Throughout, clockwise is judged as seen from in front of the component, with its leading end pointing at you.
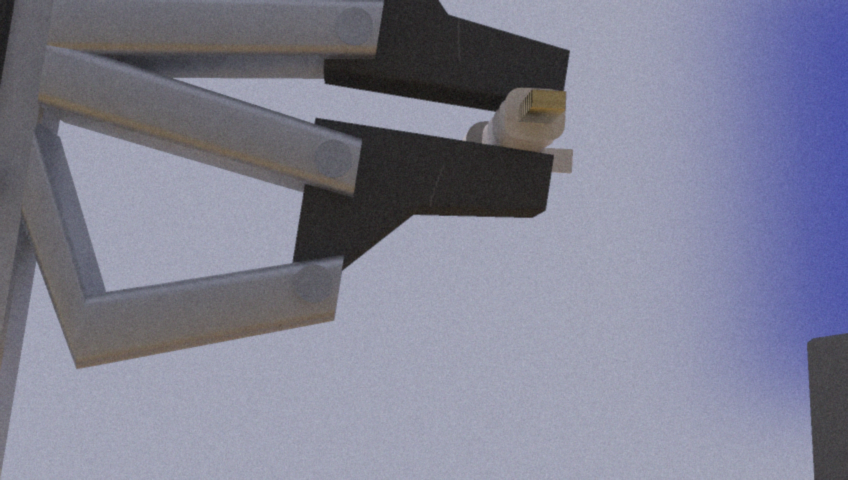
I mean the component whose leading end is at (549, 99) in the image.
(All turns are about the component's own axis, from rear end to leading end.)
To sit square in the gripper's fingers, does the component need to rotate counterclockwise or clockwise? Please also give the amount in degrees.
6° clockwise
